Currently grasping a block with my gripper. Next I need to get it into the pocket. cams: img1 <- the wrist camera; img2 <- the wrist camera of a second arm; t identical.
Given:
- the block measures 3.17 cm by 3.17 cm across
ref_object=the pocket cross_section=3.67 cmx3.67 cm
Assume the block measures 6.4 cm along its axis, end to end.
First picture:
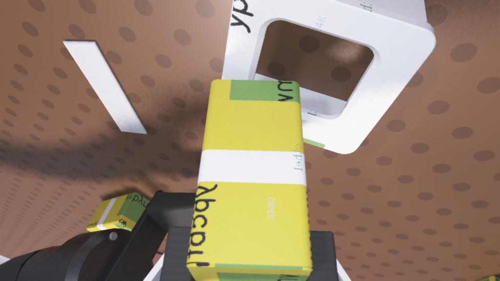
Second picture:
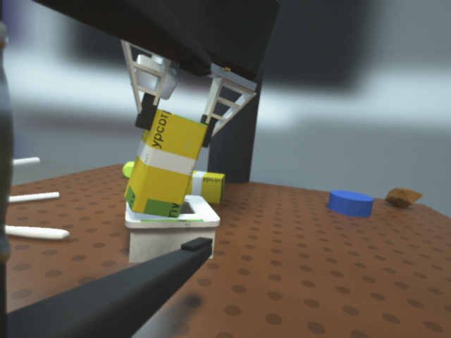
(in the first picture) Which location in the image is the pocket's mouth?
[306, 79]

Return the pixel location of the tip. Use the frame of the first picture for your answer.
[254, 108]

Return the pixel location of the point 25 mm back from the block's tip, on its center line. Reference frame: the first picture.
[252, 163]

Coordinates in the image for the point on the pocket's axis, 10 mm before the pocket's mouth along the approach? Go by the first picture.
[301, 98]

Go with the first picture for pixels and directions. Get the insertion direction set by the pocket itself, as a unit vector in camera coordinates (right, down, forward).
[0.25, -0.76, 0.60]

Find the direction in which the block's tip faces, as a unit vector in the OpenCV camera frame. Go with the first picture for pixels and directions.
[0.03, -0.82, 0.57]

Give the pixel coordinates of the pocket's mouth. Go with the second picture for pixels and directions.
[169, 205]

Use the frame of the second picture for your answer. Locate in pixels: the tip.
[150, 206]

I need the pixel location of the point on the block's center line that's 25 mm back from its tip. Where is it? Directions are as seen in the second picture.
[161, 172]

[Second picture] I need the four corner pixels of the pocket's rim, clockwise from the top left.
[142, 198], [188, 199], [198, 213], [144, 213]

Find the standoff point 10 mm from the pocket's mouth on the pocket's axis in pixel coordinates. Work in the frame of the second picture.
[170, 192]

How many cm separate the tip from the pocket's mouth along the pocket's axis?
0.4 cm

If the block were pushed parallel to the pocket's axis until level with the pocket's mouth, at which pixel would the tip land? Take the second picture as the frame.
[150, 212]

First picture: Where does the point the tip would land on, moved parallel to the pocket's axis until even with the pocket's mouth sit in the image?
[257, 100]

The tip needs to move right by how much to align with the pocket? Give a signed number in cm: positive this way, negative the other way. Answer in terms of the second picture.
1.3

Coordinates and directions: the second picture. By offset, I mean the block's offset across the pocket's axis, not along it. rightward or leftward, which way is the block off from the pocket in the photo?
leftward

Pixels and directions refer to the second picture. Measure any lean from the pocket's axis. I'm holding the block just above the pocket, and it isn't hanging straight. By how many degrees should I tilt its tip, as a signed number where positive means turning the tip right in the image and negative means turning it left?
13°

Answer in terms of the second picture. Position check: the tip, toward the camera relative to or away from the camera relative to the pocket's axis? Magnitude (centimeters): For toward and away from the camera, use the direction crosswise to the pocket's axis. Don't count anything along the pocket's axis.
1.9 cm toward

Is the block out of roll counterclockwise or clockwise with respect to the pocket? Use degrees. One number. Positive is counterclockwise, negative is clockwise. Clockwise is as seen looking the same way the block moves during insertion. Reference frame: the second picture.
10
